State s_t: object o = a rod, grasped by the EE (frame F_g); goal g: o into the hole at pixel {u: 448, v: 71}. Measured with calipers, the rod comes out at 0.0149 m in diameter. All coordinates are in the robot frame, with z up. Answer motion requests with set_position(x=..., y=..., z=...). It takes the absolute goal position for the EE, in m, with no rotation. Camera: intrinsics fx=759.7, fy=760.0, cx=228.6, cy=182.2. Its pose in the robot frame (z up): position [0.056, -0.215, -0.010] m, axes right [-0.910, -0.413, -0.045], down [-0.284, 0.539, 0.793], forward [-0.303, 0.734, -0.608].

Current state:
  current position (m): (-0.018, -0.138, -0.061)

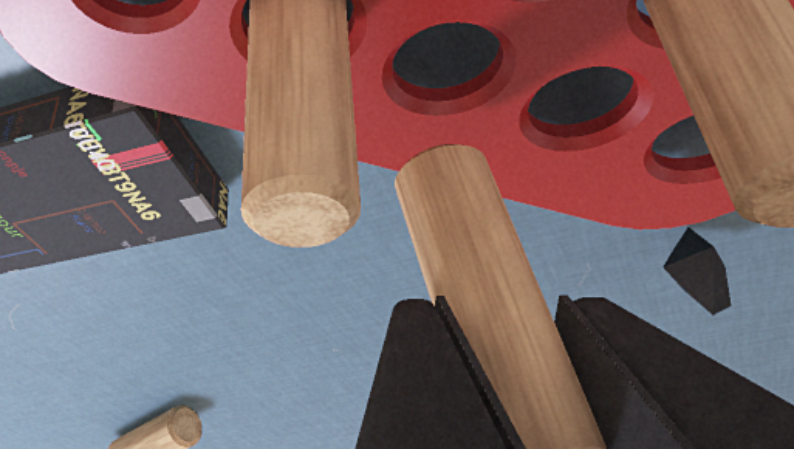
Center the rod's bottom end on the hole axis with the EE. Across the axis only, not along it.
set_position(x=-0.014, y=-0.149, z=-0.061)
